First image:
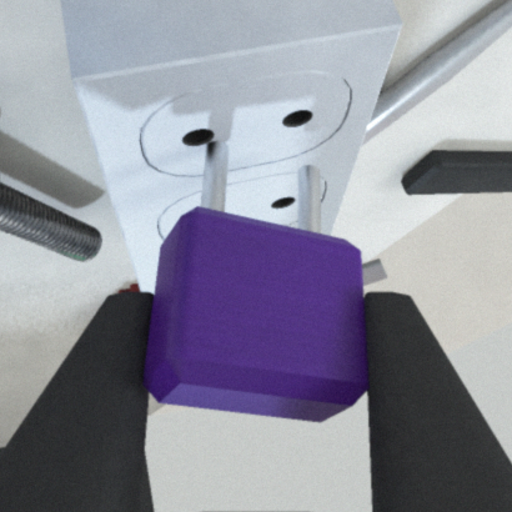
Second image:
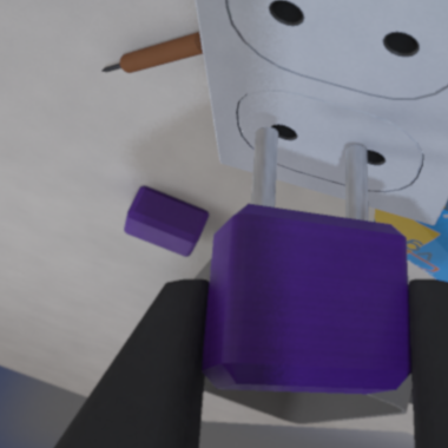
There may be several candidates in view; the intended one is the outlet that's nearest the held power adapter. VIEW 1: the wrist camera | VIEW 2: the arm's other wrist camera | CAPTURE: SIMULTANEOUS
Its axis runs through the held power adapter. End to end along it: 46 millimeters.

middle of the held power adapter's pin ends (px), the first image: (264,157)
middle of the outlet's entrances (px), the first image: (248,128)
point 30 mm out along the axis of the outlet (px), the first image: (291,279)
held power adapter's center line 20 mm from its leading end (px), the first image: (261,252)
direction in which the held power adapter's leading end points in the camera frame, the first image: [0.00, -0.81, 0.59]
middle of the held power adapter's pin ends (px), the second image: (312,139)
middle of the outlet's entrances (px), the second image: (327,145)
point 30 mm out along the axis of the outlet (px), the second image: (282,279)
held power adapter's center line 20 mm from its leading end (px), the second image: (310,238)
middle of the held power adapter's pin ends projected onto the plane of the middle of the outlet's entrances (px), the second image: (317,125)
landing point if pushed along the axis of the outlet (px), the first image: (260,142)
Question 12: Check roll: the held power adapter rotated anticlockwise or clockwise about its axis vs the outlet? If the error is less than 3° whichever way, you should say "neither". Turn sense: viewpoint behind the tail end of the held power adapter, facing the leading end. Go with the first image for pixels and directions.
clockwise
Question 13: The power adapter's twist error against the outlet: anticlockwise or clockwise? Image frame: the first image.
The twist error is clockwise.
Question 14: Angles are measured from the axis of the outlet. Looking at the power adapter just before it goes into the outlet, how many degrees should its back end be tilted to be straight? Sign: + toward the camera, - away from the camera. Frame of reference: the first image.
-8.3°
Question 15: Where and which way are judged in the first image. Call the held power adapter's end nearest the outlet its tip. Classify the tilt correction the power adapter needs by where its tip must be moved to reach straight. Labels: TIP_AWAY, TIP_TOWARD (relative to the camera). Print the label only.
TIP_TOWARD
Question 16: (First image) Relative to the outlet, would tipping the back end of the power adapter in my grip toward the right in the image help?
Yes
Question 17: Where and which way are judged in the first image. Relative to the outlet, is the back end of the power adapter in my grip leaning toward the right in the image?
No
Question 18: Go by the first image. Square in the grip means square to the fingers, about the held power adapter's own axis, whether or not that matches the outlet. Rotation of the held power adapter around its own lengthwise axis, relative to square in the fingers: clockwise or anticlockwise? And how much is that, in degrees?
clockwise, 25.0°
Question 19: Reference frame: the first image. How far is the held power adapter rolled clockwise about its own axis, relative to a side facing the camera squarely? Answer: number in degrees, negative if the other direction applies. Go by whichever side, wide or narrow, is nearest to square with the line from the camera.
+21.8
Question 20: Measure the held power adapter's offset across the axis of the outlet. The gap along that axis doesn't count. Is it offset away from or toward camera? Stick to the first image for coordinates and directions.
Away
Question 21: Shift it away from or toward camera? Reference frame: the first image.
Toward
